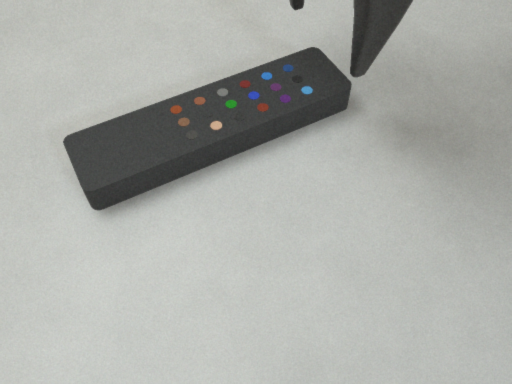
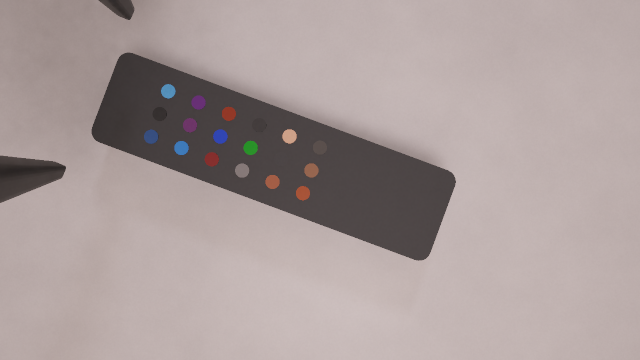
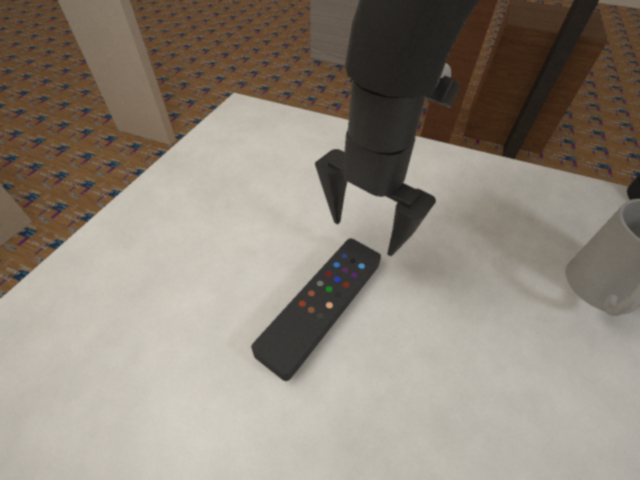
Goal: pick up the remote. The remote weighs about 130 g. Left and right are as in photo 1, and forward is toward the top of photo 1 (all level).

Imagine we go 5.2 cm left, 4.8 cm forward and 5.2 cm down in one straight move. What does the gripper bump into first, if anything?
The remote
